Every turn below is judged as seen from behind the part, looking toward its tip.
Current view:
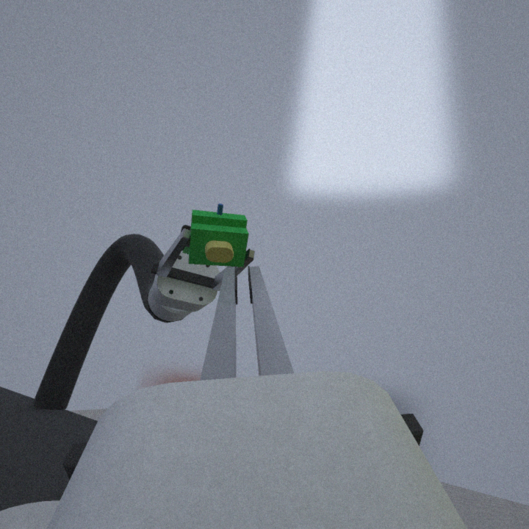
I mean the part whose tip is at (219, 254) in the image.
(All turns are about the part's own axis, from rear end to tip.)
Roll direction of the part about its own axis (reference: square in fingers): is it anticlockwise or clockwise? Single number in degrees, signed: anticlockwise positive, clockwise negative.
-14

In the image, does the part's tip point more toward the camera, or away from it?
Toward
